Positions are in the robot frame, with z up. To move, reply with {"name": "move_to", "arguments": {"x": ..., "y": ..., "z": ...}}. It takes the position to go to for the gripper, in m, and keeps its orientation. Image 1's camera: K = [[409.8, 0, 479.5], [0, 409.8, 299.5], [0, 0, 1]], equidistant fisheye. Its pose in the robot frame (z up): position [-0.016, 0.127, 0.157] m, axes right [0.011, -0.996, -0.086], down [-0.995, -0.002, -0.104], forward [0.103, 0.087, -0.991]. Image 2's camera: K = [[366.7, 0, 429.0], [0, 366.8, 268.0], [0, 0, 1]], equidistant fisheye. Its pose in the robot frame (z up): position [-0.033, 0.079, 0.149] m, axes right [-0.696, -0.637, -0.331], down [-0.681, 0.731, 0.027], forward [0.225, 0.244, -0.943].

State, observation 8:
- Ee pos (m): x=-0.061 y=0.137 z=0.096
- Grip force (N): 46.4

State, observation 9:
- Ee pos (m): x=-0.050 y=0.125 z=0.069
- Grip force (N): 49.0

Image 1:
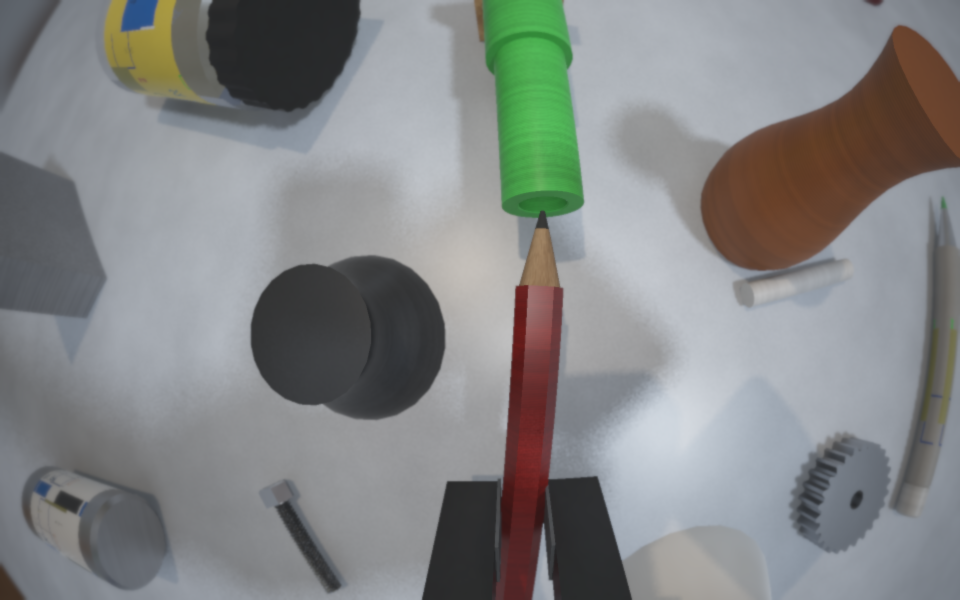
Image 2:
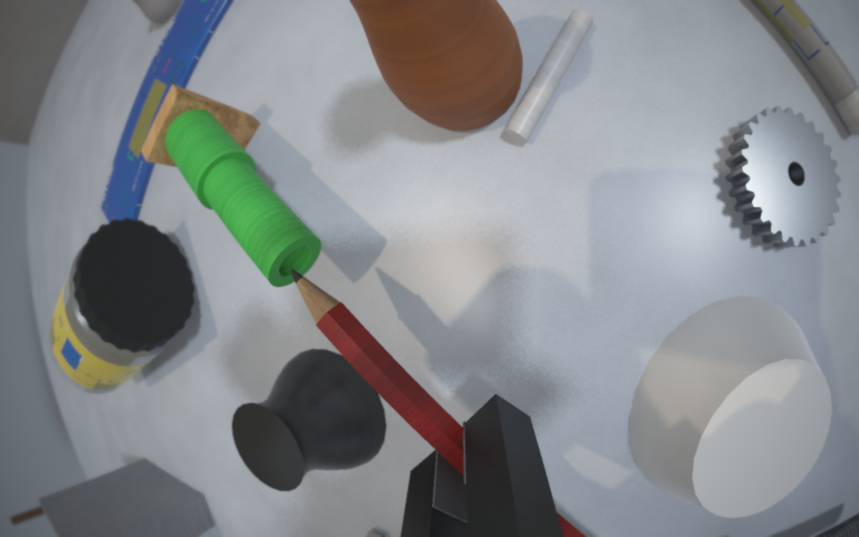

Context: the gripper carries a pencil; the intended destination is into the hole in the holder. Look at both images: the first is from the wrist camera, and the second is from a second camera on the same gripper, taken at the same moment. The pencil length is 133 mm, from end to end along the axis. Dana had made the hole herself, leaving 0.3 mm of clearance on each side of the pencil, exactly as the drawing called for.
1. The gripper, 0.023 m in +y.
{"name": "move_to", "arguments": {"x": -0.050, "y": 0.148, "z": 0.069}}
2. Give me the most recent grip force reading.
49.0 N
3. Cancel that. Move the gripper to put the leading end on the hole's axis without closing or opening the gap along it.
{"name": "move_to", "arguments": {"x": -0.050, "y": 0.125, "z": 0.066}}
